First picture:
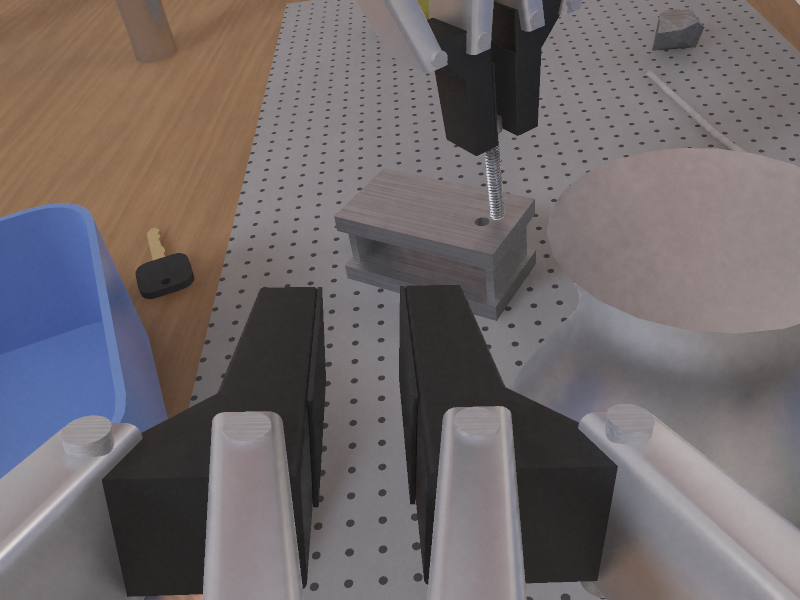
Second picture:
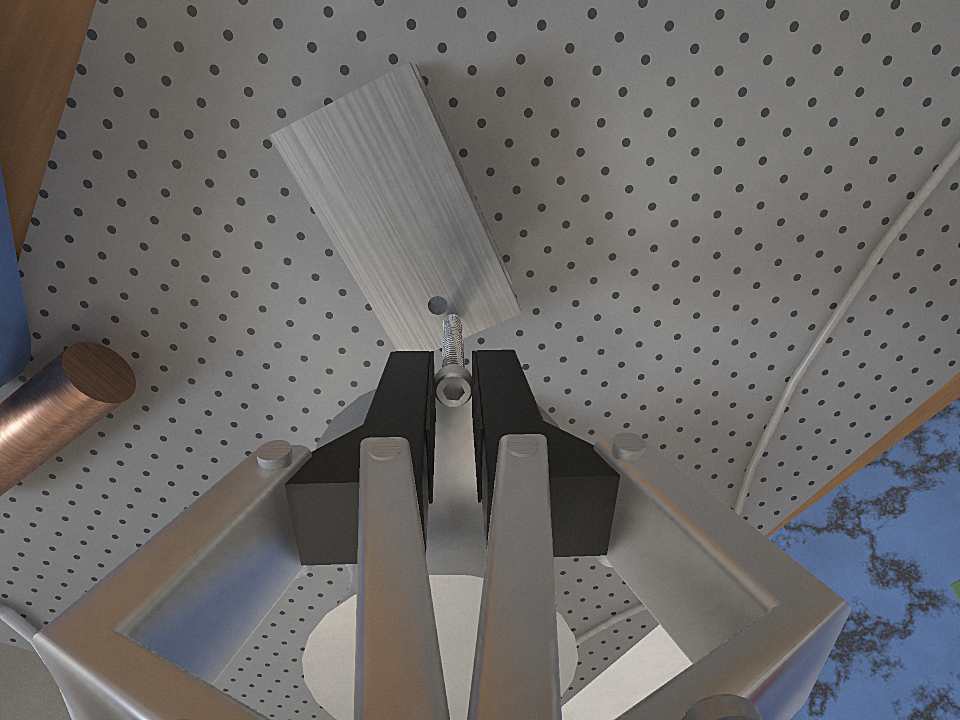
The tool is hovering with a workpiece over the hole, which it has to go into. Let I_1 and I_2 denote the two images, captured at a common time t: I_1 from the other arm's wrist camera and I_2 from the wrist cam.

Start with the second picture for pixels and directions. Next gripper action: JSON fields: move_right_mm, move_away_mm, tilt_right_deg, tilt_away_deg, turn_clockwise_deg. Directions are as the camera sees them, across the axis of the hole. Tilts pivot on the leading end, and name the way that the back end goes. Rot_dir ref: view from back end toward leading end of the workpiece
{"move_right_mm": -3.9, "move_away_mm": -3.7, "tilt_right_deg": 0, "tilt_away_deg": 2, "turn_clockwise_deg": 0}
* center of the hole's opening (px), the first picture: (482, 221)
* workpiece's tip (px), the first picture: (497, 216)
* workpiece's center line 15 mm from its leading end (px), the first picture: (494, 178)
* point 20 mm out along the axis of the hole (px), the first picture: (478, 171)
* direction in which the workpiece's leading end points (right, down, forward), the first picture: [0.15, 0.77, 0.62]
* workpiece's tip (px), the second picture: (452, 322)
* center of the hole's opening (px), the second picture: (437, 305)
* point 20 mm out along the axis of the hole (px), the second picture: (436, 339)
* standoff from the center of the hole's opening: 2.2 mm
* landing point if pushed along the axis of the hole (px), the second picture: (452, 319)
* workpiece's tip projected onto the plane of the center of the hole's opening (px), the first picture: (497, 221)
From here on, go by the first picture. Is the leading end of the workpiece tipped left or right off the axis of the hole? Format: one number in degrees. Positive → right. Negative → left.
1
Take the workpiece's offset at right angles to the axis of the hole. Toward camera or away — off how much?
0.8 mm toward the camera.
